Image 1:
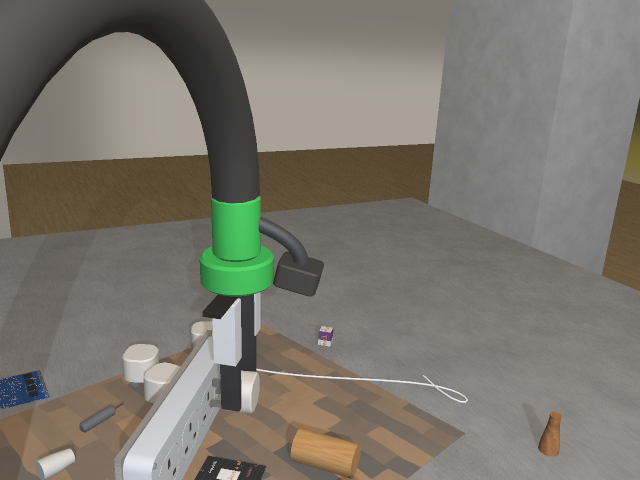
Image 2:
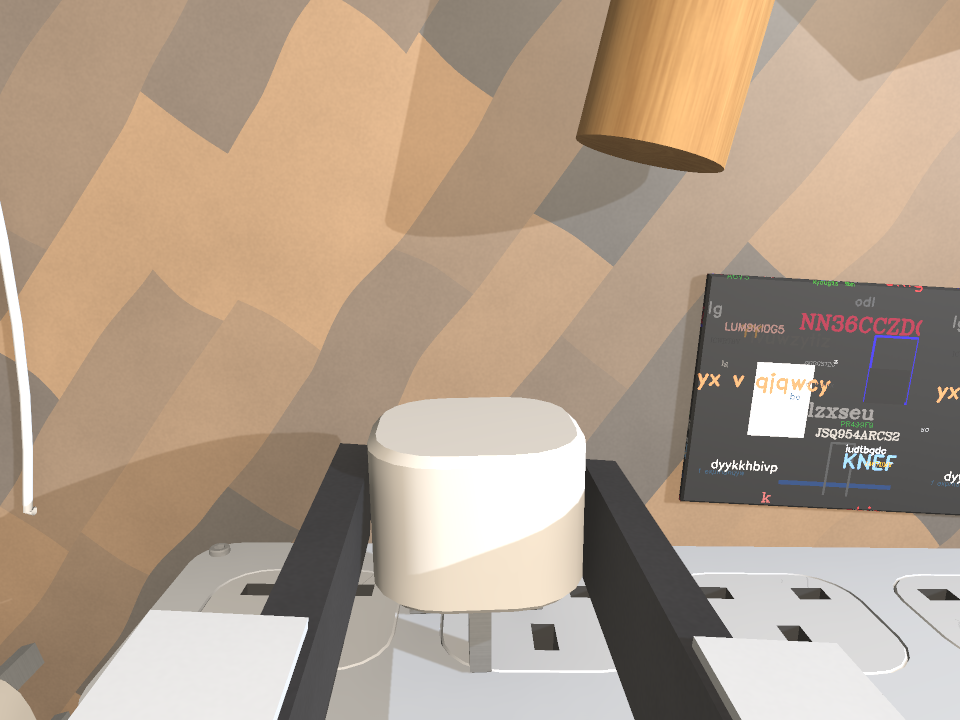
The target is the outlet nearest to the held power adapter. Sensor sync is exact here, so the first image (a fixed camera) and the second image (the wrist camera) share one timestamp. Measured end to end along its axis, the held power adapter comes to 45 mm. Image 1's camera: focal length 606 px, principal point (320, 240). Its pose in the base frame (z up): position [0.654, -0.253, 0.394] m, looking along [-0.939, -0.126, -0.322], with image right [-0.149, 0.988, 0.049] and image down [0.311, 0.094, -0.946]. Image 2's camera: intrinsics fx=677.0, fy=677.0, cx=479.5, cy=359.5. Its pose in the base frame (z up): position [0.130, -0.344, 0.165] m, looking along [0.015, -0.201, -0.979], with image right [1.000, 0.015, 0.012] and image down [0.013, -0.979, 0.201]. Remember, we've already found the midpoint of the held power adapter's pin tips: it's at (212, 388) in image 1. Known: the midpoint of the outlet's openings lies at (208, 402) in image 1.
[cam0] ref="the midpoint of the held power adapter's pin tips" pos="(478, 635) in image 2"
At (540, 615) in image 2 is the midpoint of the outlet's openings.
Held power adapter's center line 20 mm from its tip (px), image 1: (231, 390)
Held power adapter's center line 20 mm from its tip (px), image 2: (477, 544)
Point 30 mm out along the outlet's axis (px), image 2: (545, 482)
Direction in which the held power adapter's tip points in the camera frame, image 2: [0.01, 0.97, 0.23]
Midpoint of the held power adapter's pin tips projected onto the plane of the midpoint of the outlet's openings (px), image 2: (478, 637)
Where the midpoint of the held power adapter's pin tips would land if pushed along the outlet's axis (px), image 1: (212, 388)
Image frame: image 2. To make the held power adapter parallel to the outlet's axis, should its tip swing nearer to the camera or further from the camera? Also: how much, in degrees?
2° nearer
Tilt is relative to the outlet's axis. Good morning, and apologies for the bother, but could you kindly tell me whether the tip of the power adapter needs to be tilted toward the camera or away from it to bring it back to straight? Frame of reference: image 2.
Toward
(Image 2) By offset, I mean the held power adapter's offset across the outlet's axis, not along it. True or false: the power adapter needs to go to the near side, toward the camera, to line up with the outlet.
False
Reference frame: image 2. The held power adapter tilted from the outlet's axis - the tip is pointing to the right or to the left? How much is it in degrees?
1° right
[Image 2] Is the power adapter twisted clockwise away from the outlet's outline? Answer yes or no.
No
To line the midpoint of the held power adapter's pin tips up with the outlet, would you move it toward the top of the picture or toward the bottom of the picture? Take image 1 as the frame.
Down
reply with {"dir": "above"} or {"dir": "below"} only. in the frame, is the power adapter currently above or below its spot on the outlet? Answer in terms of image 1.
{"dir": "above"}
